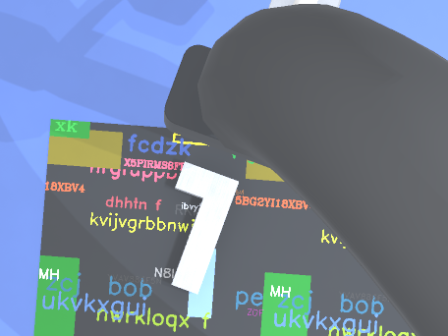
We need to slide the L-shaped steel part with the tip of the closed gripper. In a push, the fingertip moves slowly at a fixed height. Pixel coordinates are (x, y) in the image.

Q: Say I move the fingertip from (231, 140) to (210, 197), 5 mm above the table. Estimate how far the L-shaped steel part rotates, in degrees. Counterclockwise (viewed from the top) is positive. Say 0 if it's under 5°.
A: 0
